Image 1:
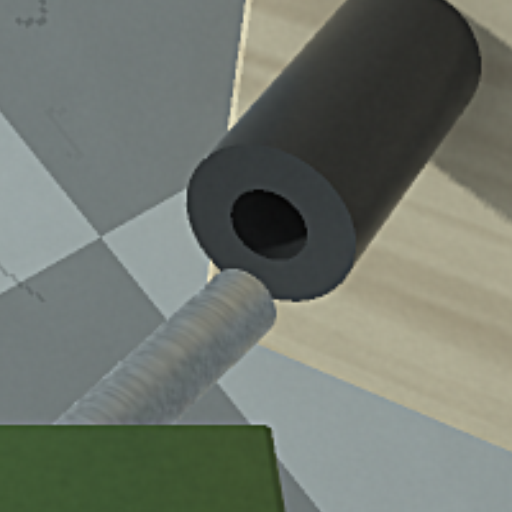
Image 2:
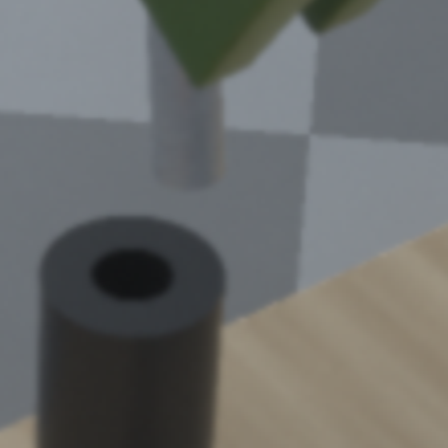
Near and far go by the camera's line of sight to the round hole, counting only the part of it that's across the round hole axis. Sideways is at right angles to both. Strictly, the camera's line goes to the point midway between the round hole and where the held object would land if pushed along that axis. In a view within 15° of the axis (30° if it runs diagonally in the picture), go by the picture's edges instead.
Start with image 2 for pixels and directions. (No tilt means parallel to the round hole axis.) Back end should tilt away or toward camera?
toward
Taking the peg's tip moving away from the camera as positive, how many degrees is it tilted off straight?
-6°
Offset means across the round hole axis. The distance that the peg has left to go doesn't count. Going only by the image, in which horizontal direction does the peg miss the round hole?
Rightward
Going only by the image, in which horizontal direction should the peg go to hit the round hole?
Leftward
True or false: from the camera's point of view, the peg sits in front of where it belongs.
True
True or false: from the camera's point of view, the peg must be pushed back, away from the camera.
True
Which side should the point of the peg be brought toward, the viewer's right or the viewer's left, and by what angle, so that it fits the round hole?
The viewer's left, 4°
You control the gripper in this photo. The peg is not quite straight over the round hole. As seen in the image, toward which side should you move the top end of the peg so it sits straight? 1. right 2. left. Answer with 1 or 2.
1
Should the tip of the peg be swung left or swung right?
It should be swung left.
